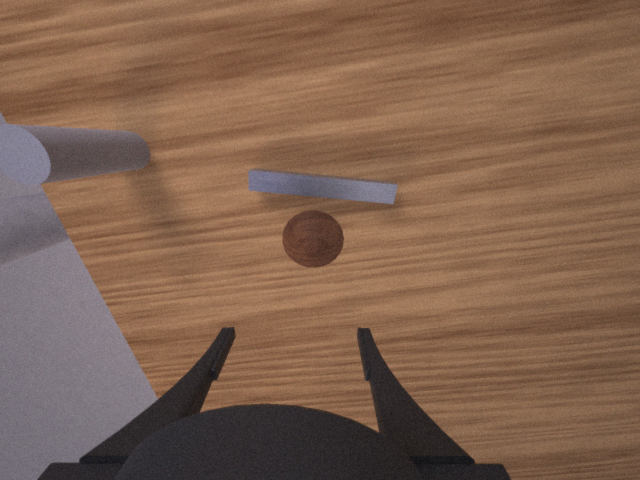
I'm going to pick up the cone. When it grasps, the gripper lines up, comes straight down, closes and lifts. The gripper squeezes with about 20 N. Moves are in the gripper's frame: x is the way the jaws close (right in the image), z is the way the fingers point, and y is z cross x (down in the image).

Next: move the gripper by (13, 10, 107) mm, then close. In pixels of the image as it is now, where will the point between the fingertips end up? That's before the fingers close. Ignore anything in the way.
(320, 260)

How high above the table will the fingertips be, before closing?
12 mm

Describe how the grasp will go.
It slips out as the fingers close.

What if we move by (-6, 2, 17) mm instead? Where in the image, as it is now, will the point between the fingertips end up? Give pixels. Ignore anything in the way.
(289, 314)

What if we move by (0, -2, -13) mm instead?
(293, 348)

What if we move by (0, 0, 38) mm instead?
(301, 292)

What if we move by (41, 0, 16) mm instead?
(367, 313)

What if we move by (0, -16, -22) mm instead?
(290, 339)

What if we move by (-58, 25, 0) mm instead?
(197, 365)

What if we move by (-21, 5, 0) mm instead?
(258, 338)
